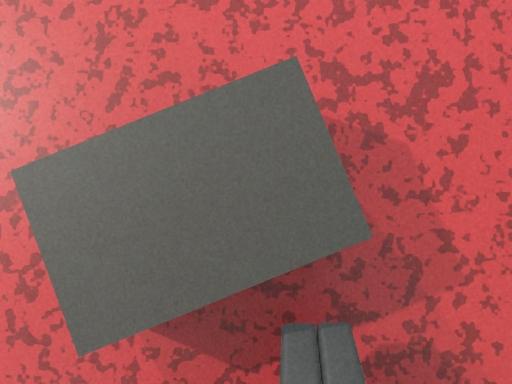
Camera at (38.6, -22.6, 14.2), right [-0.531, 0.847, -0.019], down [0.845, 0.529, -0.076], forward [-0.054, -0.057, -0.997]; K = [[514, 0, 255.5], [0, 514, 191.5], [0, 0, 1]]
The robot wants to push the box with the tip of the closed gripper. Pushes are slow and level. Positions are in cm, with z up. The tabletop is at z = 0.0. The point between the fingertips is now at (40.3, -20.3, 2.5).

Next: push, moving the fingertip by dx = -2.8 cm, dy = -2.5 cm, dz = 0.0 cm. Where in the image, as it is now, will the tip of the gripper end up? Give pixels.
(284, 190)

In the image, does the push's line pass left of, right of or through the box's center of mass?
Right of it

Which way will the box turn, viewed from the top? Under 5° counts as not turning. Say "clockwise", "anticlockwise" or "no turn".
anticlockwise

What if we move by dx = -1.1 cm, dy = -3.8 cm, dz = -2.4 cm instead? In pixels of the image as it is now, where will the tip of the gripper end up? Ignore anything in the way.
(210, 224)

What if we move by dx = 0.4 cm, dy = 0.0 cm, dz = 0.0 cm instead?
(304, 371)
